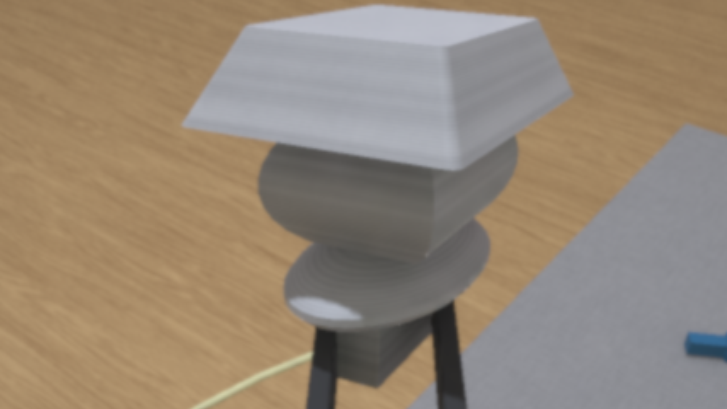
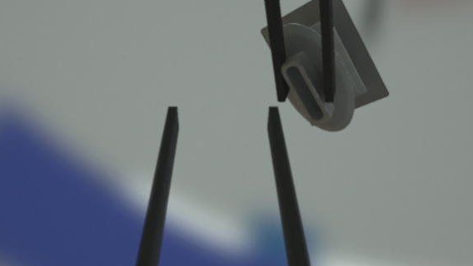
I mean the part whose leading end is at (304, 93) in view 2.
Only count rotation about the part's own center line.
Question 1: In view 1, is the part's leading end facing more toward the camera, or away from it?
Away
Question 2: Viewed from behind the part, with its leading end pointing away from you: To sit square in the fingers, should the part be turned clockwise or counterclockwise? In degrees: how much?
25° counterclockwise
